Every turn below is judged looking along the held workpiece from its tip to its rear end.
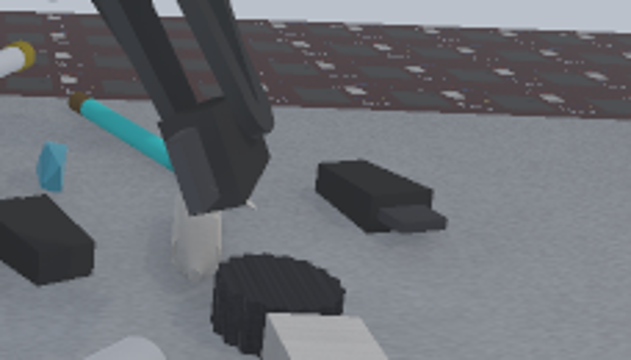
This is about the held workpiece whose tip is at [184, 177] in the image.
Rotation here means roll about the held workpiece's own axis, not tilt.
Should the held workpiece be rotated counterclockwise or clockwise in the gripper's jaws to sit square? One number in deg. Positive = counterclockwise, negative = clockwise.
7
